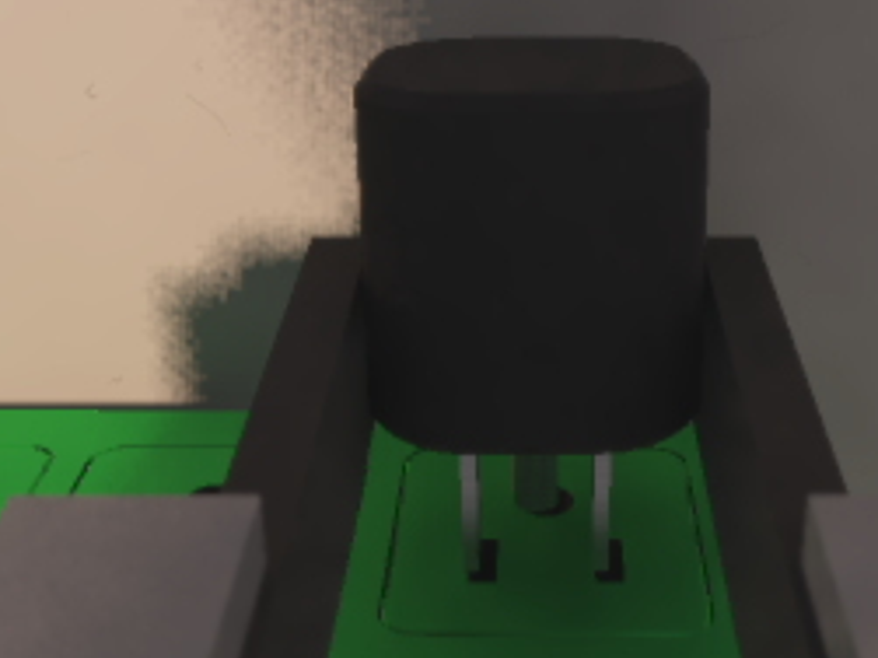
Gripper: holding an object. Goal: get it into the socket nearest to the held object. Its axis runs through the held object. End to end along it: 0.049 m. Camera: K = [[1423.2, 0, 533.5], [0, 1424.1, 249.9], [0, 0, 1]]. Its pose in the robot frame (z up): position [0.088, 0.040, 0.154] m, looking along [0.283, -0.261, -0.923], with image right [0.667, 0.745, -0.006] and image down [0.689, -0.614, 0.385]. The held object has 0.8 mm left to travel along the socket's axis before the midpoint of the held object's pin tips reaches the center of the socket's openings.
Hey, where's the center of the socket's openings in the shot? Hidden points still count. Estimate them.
(545, 531)

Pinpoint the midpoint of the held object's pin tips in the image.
(535, 531)

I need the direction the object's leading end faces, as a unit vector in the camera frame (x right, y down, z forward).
[0.01, 0.95, 0.31]

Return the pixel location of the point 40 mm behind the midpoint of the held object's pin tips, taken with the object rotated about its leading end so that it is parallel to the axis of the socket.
(536, 165)

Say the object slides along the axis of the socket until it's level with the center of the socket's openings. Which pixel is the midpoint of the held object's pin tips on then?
(535, 538)

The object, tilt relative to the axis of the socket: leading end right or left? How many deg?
Right, 1°

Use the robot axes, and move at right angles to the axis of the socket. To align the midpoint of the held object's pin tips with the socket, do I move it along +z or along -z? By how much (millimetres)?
-z, 1.3 mm

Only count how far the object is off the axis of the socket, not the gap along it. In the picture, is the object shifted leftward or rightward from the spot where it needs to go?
It's shifted leftward.

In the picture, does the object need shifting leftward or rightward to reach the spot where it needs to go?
It needs shifting rightward.

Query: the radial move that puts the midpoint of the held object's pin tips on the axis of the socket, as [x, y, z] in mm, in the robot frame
[0.7, 0.8, -1.3]

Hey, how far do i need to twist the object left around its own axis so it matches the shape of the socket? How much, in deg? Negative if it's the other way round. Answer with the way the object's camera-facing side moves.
0

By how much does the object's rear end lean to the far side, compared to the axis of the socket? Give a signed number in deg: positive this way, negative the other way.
+5

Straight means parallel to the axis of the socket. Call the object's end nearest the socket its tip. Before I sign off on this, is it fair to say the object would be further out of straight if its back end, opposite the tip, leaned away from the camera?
Yes

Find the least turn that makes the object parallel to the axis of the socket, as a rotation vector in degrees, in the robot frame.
[3, 4, -1]

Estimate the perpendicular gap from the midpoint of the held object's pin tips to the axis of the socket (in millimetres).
1.6 mm
